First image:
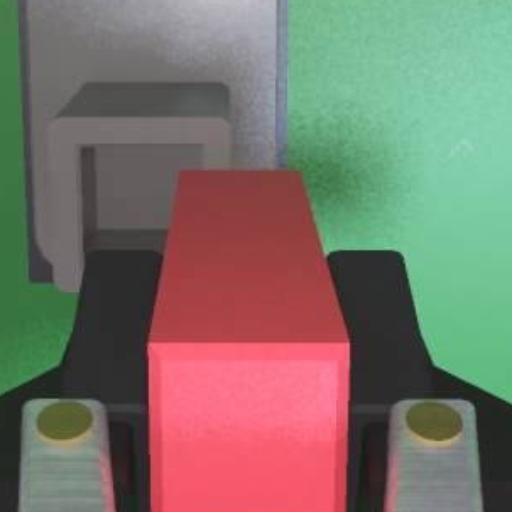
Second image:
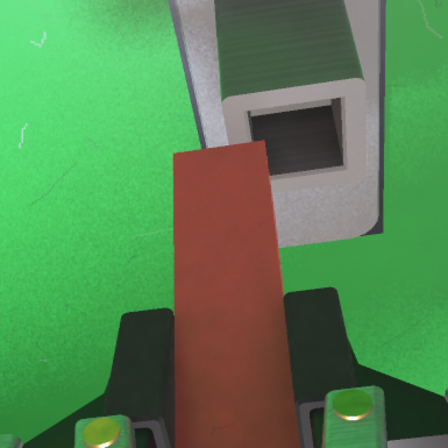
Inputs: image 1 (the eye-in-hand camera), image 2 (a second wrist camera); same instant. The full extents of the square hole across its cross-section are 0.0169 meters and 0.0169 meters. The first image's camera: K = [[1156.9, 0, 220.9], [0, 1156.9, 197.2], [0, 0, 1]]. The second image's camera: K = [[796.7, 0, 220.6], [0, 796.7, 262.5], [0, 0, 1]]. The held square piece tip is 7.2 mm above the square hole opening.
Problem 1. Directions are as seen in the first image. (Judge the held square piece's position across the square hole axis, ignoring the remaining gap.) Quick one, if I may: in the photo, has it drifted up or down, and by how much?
Down, 0.9 mm
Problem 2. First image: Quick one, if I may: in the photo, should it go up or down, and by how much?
Up, 0.9 mm
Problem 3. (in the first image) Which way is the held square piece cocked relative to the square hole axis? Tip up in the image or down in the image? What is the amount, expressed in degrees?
0.0°
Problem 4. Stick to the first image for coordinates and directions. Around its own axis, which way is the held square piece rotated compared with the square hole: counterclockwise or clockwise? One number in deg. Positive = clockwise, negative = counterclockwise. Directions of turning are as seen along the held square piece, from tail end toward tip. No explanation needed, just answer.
0.0
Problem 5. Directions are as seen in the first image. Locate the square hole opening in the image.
x=140, y=206
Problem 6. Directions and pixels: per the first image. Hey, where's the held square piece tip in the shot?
x=239, y=226
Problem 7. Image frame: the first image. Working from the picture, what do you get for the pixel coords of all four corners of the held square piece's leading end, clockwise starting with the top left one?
x=188, y=176, x=291, y=176, x=290, y=275, x=188, y=275
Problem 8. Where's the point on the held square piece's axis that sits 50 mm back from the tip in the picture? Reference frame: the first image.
x=245, y=365
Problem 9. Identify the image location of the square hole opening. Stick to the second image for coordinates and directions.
x=297, y=141
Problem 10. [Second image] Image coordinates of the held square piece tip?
x=224, y=175
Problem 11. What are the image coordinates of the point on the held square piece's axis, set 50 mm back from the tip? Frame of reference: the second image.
x=241, y=421
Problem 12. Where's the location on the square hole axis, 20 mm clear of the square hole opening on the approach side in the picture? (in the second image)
x=309, y=220
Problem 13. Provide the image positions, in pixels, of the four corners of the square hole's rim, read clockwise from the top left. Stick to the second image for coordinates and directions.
x=247, y=113, x=341, y=99, x=344, y=167, x=257, y=179
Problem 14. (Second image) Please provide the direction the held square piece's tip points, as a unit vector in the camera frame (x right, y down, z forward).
[-0.04, -0.77, 0.64]
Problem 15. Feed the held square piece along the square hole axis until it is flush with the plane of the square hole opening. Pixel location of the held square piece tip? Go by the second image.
x=223, y=148
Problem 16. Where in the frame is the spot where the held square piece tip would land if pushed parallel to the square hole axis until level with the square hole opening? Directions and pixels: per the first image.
x=239, y=212
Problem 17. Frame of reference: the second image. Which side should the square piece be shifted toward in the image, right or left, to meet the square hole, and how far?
Right, 14.0 mm
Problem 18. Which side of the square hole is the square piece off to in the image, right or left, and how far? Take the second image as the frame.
Left, 14.0 mm
